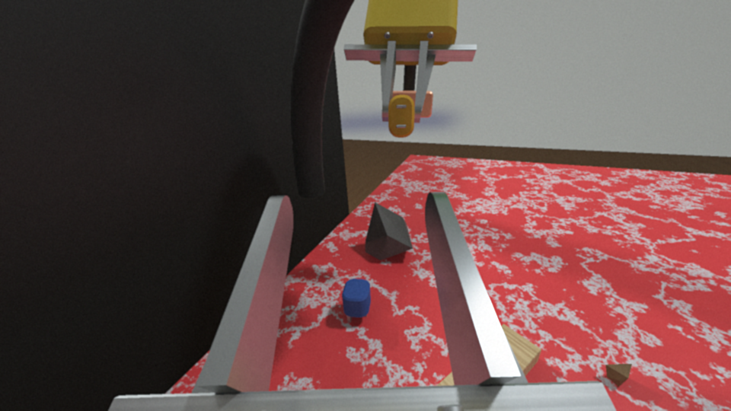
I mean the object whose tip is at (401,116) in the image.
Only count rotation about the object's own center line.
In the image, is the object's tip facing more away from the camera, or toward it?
toward
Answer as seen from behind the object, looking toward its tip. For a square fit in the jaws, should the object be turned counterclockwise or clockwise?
counterclockwise
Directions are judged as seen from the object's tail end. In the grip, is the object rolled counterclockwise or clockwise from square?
clockwise
